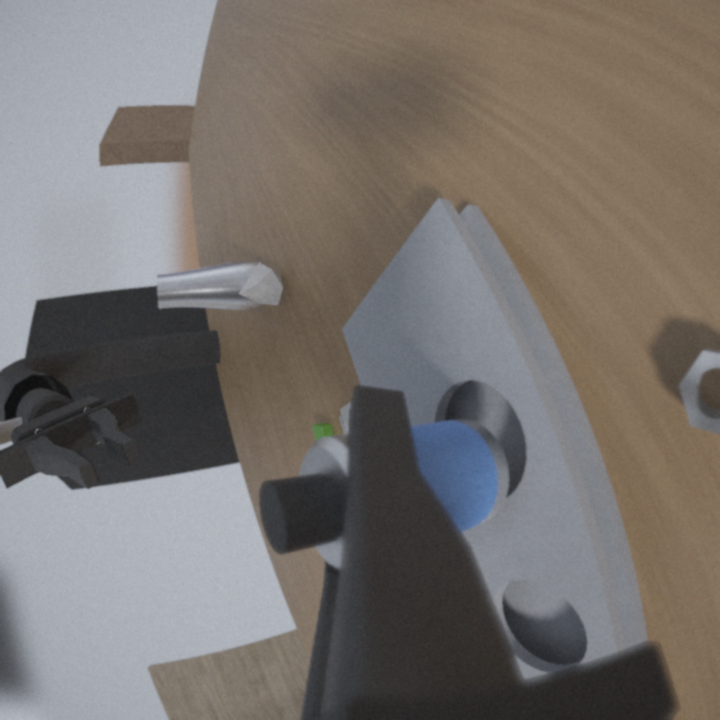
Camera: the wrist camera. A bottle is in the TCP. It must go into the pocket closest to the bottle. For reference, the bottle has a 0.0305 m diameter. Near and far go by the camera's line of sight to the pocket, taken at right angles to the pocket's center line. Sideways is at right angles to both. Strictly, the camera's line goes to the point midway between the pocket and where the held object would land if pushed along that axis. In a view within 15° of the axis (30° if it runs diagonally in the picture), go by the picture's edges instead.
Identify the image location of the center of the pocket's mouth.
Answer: [475, 443]

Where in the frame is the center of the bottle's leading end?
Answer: [468, 471]

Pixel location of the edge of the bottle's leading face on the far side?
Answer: [438, 481]

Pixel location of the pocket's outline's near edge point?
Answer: [520, 422]

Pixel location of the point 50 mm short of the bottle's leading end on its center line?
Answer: [308, 511]

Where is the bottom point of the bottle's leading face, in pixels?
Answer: [482, 514]

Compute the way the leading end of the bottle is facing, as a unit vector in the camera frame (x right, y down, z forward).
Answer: [0.83, 0.01, 0.55]

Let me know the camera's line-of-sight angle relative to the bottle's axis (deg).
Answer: 42°

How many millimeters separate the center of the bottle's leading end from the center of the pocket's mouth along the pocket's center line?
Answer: 4.4 mm

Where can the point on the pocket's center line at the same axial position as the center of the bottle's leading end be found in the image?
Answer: [464, 447]

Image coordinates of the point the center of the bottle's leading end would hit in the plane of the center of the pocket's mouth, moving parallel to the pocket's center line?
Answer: [479, 466]

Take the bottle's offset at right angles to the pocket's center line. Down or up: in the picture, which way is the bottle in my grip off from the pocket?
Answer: down

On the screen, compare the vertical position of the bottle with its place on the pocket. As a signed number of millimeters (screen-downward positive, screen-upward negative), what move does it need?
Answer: -6.9 mm

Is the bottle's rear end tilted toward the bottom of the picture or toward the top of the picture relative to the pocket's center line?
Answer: up

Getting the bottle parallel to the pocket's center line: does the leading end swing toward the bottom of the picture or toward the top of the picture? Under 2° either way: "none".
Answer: up

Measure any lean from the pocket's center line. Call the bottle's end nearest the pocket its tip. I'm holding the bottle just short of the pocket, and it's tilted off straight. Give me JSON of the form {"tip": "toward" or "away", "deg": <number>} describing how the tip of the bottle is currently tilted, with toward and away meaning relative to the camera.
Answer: {"tip": "away", "deg": 7}

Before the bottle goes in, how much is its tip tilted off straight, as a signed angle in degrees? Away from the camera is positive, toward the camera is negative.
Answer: +7°
